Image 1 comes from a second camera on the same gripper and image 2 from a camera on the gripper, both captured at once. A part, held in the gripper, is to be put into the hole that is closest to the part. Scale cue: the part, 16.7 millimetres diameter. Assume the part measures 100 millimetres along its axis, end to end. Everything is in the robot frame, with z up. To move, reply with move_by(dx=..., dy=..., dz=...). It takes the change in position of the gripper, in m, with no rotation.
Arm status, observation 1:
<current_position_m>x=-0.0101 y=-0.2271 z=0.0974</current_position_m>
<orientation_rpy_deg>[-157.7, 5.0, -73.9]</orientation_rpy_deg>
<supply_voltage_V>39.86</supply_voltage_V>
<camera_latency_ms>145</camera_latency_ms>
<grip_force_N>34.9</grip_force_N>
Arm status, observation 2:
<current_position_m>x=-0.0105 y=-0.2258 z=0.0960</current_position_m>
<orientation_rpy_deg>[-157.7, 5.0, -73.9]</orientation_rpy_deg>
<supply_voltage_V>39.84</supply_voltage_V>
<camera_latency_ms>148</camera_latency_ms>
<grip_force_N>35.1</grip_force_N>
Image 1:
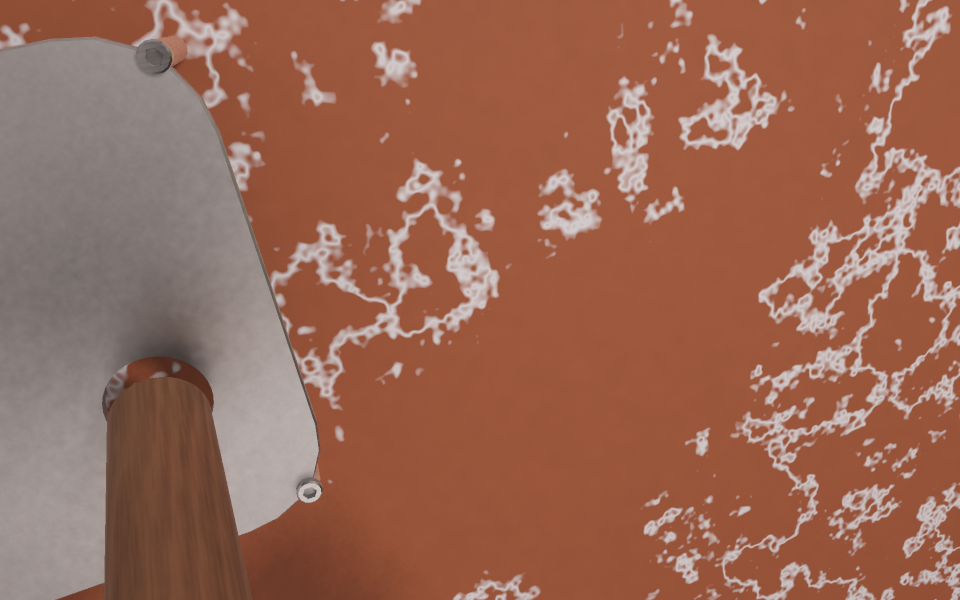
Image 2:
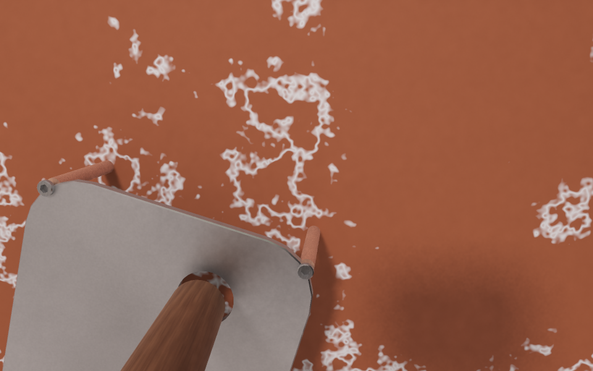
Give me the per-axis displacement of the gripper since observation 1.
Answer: x=-0.0004 y=0.0013 z=-0.0014
